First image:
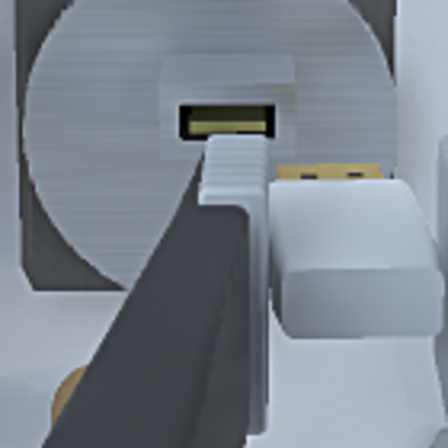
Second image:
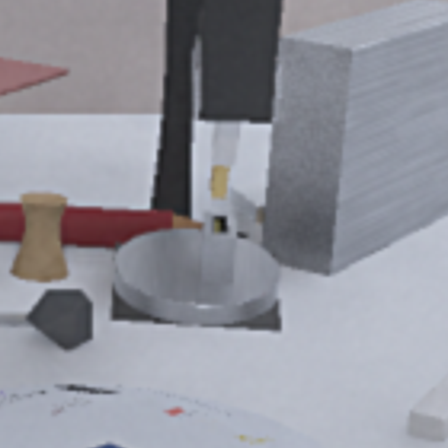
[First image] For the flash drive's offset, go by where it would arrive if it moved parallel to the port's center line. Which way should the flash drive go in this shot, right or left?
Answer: It should go left.
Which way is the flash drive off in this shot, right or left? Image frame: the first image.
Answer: It's off to the right.
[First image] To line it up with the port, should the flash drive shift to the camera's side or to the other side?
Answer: the camera's side
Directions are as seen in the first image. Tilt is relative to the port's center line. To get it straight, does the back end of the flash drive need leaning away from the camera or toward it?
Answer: Away from the camera
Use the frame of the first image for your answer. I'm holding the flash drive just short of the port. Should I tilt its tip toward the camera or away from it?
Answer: Toward the camera.
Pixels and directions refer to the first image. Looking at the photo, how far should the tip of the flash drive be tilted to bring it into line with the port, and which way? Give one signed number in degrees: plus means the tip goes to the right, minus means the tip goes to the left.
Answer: 1.9°
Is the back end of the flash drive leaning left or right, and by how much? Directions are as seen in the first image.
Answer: Right, 1.9°
